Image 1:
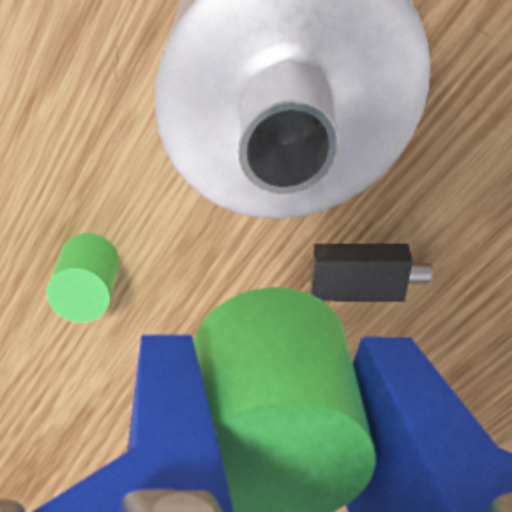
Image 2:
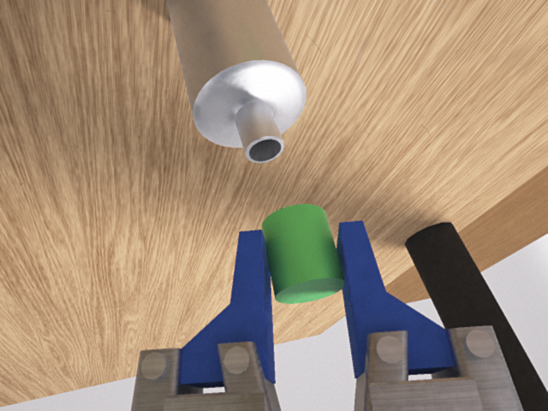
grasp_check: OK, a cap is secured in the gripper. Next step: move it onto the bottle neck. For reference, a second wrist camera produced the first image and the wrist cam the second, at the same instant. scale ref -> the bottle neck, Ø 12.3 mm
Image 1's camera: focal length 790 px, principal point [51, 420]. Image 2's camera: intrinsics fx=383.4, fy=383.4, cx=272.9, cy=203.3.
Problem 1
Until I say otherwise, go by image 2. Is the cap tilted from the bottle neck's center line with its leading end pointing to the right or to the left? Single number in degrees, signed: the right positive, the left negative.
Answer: +5
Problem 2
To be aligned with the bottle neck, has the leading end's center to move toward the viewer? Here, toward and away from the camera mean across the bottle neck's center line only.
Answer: No
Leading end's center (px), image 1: [267, 348]
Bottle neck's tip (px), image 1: [287, 149]
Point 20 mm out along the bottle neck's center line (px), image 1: [289, 225]
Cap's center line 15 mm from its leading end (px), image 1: [279, 445]
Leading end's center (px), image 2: [293, 220]
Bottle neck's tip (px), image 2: [265, 150]
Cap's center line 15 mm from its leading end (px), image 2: [307, 278]
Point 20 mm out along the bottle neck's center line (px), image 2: [283, 205]
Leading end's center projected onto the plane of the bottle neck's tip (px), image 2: [262, 129]
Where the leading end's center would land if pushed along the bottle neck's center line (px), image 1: [269, 217]
